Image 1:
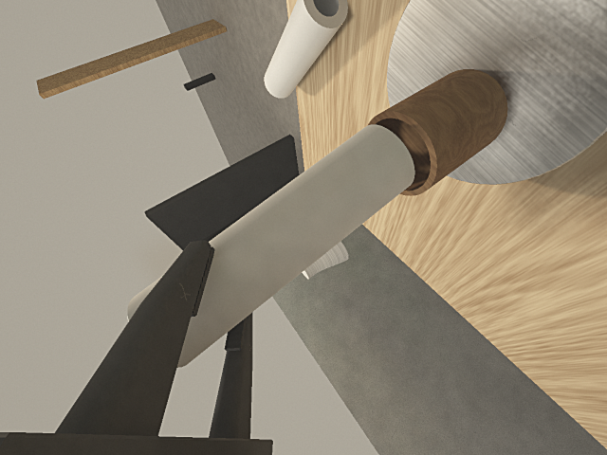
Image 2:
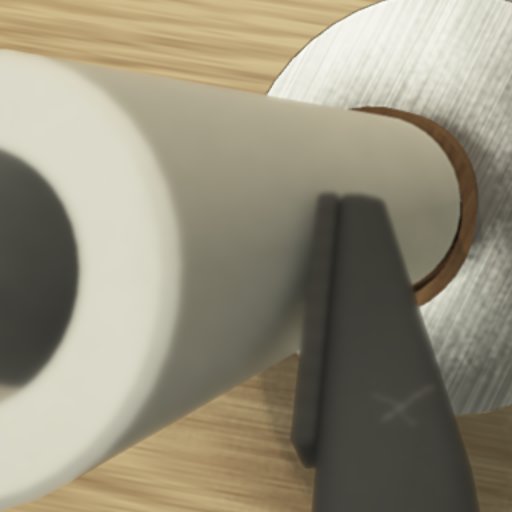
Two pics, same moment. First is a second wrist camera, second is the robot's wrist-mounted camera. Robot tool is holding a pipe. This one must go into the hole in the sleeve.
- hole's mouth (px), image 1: (395, 156)
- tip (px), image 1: (384, 158)
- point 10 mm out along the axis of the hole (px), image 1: (380, 166)
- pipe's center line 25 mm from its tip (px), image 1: (344, 189)
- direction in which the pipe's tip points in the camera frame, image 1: [0.78, -0.61, 0.13]
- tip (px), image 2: (373, 203)
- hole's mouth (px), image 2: (371, 211)
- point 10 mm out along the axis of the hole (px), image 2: (365, 215)
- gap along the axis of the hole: 5 mm
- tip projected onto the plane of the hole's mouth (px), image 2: (376, 201)
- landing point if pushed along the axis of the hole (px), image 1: (392, 153)
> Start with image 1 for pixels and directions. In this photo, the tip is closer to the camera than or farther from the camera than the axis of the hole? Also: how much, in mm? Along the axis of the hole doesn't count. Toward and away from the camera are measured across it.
0 mm
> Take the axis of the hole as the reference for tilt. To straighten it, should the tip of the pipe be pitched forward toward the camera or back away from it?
The tip should be pitched back away from the camera.
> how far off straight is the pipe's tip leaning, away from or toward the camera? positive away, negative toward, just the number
-7°
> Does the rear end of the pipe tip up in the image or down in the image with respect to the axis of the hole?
down
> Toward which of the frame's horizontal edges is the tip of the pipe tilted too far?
Toward the top edge
